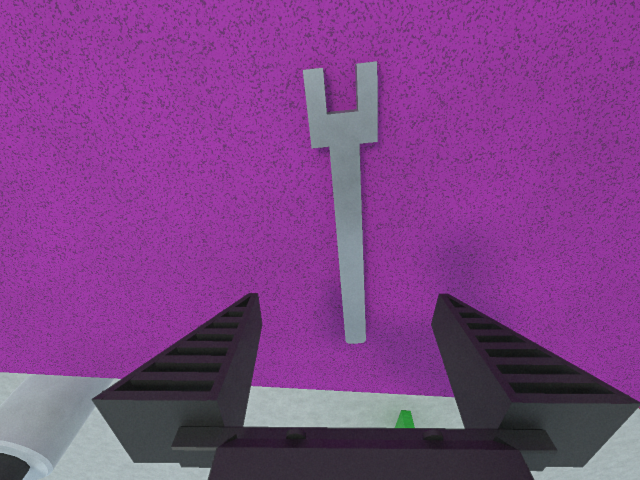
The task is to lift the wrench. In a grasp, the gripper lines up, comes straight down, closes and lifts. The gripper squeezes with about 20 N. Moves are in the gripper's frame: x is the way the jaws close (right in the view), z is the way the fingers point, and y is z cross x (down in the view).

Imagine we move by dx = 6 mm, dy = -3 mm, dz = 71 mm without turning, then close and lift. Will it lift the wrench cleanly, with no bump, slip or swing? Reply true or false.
true
